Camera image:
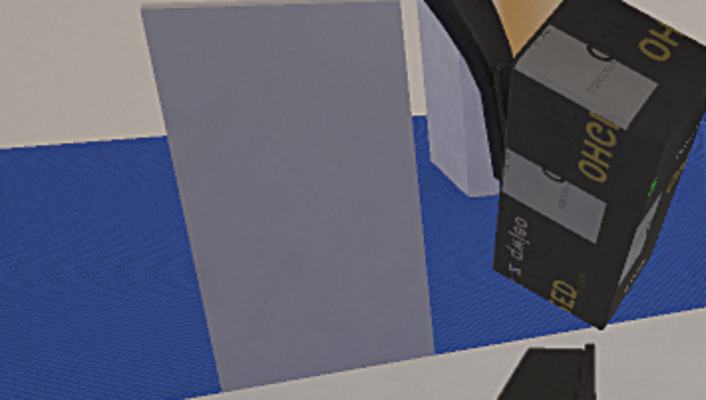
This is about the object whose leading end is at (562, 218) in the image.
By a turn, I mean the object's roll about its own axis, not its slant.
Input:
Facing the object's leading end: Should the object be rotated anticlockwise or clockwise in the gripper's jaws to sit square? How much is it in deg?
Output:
Anticlockwise, 27°
